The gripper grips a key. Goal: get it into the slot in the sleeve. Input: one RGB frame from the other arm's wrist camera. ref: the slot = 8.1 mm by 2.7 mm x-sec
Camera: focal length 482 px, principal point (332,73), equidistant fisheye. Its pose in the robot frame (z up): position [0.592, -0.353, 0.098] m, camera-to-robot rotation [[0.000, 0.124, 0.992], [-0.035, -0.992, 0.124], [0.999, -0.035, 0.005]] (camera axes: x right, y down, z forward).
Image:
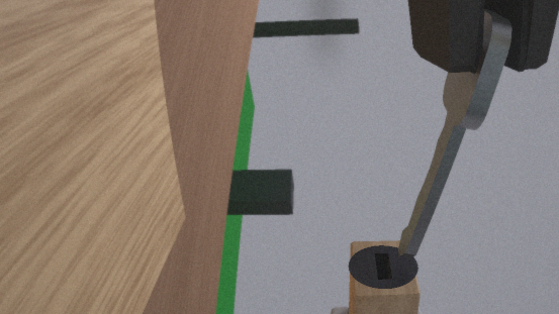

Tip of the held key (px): (403,254)
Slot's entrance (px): (383,266)
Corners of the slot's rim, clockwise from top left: (374,253), (388,253), (392,279), (377,279)
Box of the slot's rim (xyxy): [374, 253, 392, 279]
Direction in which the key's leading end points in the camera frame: [-0.25, 0.93, 0.27]
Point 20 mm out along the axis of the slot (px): (389,177)
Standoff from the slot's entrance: 3 mm
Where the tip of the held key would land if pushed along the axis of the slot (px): (402,265)
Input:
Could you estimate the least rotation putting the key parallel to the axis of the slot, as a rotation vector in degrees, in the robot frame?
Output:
[-13, -6, 0]
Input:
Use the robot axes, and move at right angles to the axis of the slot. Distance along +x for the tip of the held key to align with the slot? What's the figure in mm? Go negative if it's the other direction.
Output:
0
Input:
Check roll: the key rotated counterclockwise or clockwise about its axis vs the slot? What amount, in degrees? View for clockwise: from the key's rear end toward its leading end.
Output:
3° clockwise
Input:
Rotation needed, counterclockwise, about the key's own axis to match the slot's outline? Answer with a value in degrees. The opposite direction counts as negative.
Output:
3
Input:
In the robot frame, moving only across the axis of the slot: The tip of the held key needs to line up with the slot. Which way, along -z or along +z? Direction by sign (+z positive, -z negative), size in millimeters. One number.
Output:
-4
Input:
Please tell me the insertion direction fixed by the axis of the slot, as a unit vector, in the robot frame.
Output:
[0.40, -0.92, -0.03]
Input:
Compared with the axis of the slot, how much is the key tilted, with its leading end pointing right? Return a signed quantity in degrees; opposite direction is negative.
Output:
-14
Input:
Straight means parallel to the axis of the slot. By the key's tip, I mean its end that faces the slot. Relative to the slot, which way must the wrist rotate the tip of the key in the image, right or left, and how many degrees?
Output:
Right, 14 degrees
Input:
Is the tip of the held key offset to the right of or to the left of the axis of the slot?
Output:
Right
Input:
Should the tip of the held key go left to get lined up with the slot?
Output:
Yes
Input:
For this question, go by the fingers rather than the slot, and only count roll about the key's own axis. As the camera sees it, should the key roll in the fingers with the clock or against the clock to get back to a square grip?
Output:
against the clock
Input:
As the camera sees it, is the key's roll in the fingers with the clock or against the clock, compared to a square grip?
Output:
with the clock
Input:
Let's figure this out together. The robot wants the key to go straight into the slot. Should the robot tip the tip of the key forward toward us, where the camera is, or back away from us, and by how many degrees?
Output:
Back away from us, 3 degrees.
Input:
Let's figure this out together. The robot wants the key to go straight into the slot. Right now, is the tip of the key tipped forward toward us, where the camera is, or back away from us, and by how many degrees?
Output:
Forward toward us, 3 degrees.
